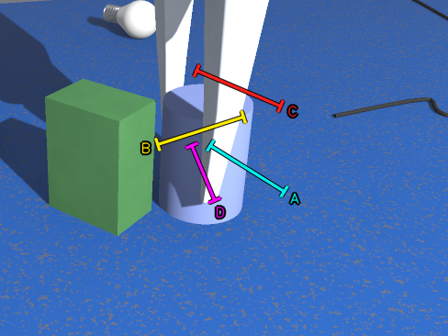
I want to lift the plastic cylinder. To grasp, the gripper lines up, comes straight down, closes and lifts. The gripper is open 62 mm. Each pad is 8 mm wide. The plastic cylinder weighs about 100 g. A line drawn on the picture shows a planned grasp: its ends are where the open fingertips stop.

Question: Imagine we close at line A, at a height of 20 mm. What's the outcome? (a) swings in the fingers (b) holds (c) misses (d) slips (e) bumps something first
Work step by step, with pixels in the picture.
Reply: Open fingertips: (210, 145) and (284, 191)
Way in: clear.
The fingers overlap it by 43 mm from their tips.
They meet a corner or a slope.
That's too steep for friction to hold.
Answer: d
